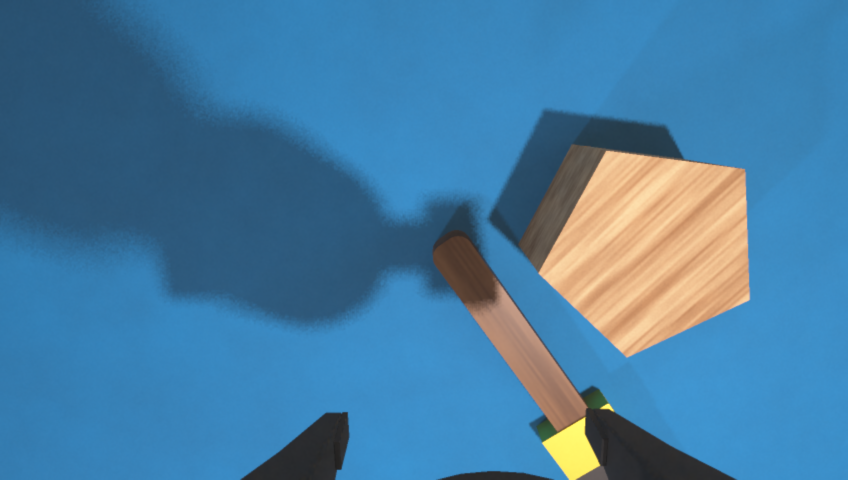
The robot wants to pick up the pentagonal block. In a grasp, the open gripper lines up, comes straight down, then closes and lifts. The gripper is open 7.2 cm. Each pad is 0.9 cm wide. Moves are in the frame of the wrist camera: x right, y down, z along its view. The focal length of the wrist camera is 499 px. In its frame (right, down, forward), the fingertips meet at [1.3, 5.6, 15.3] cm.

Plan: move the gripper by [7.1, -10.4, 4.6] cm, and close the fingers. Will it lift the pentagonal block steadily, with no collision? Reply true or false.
false

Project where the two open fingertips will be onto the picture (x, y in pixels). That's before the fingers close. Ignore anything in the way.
[545, 120] and [727, 116]

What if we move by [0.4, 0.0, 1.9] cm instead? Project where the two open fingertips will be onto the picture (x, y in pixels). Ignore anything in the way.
[368, 403] and [577, 400]

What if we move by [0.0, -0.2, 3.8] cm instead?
[363, 382] and [552, 379]
